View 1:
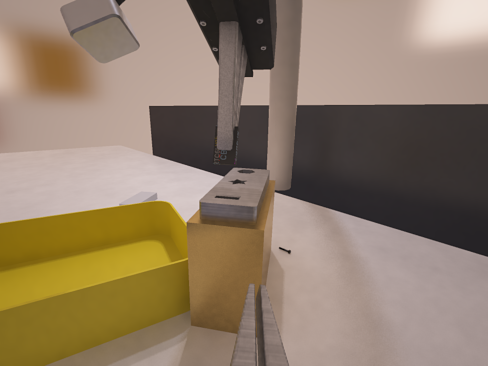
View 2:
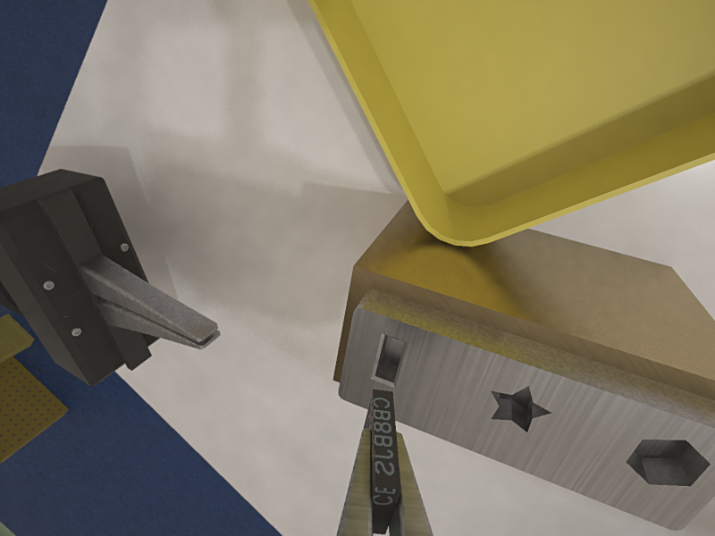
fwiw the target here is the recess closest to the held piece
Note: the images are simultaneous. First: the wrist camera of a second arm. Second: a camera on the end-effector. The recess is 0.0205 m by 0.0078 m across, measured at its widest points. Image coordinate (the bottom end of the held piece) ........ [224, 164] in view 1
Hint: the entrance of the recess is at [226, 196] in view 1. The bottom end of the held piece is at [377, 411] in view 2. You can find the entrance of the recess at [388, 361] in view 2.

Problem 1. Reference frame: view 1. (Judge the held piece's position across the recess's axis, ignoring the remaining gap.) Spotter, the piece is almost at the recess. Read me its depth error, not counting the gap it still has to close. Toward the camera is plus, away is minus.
-3.8 mm
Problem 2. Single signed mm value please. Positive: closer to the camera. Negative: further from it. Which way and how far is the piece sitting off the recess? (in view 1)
-3.8
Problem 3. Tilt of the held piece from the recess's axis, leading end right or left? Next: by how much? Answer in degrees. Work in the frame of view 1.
4° left
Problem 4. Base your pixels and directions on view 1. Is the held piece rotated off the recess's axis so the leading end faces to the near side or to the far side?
Near side
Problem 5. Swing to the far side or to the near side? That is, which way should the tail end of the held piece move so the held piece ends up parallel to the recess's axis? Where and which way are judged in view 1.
Near side
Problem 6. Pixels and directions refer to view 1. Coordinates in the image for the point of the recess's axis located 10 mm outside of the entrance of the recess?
[226, 185]
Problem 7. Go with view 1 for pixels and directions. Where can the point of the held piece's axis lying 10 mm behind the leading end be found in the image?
[225, 152]
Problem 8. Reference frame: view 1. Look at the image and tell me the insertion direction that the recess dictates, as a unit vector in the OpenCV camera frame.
[-0.03, 0.96, 0.28]
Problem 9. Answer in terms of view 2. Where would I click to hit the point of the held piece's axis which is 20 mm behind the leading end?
[379, 470]
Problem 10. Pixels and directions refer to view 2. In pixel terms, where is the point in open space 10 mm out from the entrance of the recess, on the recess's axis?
[381, 378]
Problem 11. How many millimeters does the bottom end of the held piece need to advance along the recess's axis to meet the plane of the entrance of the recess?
27.0 mm
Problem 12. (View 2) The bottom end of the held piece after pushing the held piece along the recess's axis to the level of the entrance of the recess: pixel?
[398, 358]
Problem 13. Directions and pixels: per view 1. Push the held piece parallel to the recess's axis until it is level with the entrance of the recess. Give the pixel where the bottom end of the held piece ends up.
[224, 195]
